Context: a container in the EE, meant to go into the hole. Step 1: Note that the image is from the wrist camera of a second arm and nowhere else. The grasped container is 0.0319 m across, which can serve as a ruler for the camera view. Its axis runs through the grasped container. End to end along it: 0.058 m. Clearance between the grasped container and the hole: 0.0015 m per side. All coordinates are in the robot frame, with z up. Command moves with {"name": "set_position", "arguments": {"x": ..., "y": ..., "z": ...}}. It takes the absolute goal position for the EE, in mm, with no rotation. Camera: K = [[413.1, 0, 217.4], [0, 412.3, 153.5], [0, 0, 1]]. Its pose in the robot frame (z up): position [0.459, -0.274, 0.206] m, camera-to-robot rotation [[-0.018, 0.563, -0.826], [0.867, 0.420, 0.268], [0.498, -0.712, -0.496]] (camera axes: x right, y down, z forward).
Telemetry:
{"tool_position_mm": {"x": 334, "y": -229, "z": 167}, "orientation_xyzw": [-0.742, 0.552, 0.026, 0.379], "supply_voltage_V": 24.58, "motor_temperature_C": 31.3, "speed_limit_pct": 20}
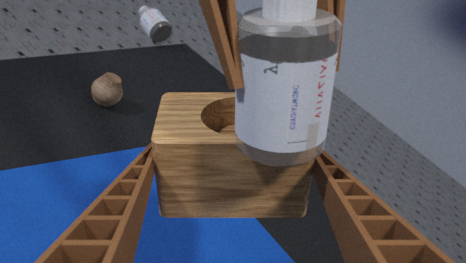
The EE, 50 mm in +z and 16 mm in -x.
{"name": "set_position", "arguments": {"x": 318, "y": -229, "z": 217}}
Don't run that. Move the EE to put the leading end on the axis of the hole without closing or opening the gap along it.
{"name": "set_position", "arguments": {"x": 306, "y": -240, "z": 161}}
